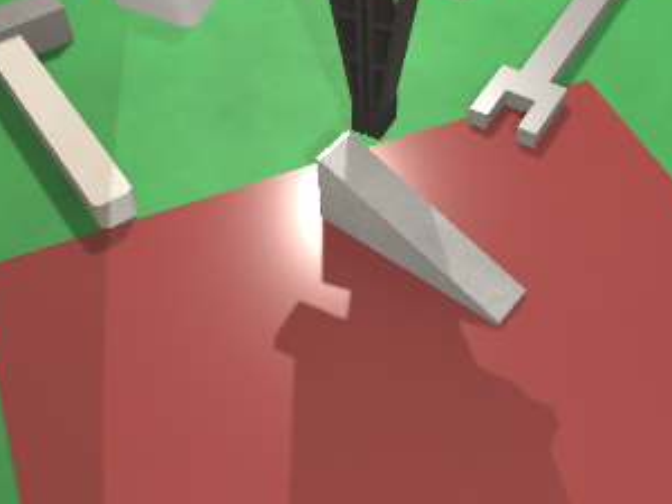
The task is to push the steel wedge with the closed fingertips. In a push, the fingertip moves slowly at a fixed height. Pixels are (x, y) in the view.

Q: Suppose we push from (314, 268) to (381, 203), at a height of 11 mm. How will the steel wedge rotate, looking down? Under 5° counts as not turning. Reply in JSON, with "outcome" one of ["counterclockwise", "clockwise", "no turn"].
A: {"outcome": "clockwise"}
